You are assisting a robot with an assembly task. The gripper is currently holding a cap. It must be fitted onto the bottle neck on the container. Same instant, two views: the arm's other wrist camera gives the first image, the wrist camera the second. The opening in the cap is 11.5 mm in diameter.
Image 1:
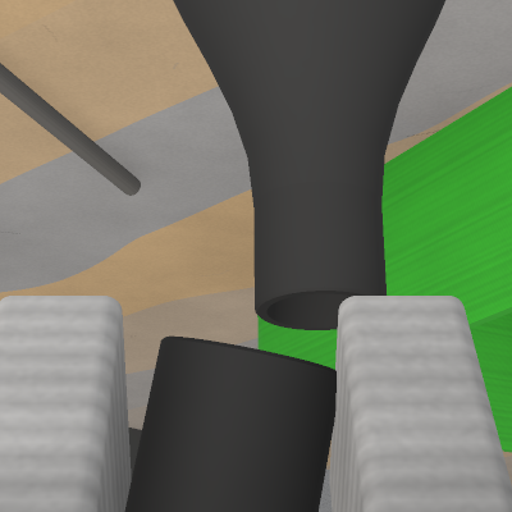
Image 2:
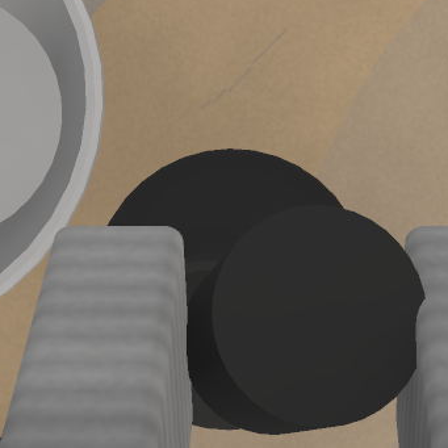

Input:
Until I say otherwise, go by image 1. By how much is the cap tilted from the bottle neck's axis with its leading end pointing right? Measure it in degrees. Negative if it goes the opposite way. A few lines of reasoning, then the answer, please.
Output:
Leading end at (252, 355)
10 mm back along its center line: (227, 481)
If it were straight, that would be at (252, 481)
The difference has a component of 26.4 px left
At about 12.83 px/mm, that's 26.4 / 12.83 = 2.1 mm
Its back end leans asin(2.1 / 10) = 12° that way, so its leading end points right
=> 12
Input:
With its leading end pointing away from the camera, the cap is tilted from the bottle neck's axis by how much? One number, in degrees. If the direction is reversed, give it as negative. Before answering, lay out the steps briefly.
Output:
If it were straight, the cap would be seen about 74° from end-on
It's seen about 86° from end-on
Its back end leans 86 - 74 = 12° farther from the camera, so its leading end points closer to the camera
=> -12
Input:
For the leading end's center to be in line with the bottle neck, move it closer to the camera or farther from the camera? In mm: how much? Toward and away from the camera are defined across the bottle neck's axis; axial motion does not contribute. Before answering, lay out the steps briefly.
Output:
Leading end at (252, 355), bottle neck at (321, 311)
Gap along the axis ≈ 4.0 mm
Pushed straight on, it lands at (251, 308)
Its miss has a component of 4.2 px closer to the camera
Scale that way ≈ 3.82 px/mm
Offset = 4.2 / 3.82 = 1.1 mm
=> farther, 1.1 mm
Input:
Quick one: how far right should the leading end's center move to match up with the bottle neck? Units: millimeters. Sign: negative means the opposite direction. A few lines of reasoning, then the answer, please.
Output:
Leading end at (252, 355), bottle neck at (321, 311)
Gap along the axis ≈ 4.0 mm
Pushed straight on, it lands at (251, 308)
Its miss has a component of 69.3 px left
Scale that way ≈ 12.21 px/mm
Offset = 69.3 / 12.21 = 5.7 mm
=> 5.7
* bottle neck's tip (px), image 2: (205, 324)
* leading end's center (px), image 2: (272, 339)
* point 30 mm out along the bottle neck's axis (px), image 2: (170, 373)
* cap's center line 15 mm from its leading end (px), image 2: (311, 318)
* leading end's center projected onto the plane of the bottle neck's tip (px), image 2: (273, 334)
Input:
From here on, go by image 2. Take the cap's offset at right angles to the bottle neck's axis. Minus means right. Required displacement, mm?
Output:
5.7 mm
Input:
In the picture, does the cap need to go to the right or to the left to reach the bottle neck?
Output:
It needs to go to the left.
